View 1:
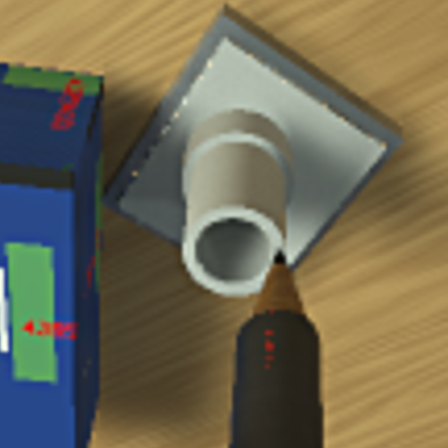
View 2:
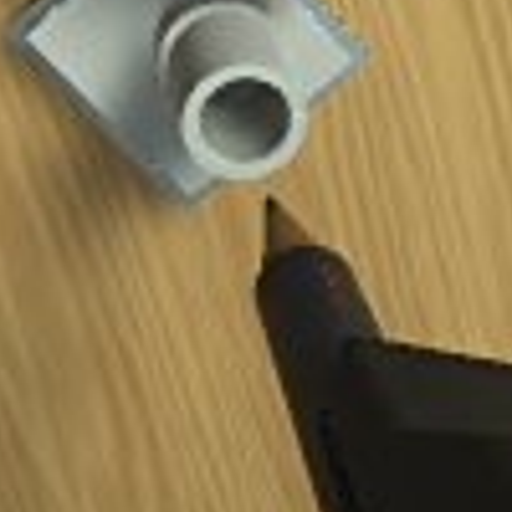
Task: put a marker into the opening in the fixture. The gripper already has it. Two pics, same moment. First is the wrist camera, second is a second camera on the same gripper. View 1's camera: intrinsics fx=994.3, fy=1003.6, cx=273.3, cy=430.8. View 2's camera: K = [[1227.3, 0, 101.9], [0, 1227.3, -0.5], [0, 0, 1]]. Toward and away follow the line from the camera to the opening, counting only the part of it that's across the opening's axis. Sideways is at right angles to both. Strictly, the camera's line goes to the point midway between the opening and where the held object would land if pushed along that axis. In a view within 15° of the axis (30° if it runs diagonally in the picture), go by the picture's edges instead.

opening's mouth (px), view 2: [244, 122]
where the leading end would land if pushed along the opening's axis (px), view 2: [261, 177]
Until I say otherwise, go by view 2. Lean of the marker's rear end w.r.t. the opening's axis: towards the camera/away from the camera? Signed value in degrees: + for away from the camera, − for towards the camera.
-1
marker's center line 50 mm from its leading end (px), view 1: [276, 426]
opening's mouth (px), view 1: [234, 252]
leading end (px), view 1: [280, 251]
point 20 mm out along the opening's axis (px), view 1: [231, 311]
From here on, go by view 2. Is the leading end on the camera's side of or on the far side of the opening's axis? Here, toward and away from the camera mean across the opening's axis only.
far side
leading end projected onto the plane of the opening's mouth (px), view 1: [279, 229]
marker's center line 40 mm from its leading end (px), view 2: [321, 334]
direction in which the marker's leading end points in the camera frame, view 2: [-0.05, -0.30, 0.95]
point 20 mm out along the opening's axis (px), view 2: [263, 175]
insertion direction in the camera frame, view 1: [0.00, -0.68, 0.73]
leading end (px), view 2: [269, 199]
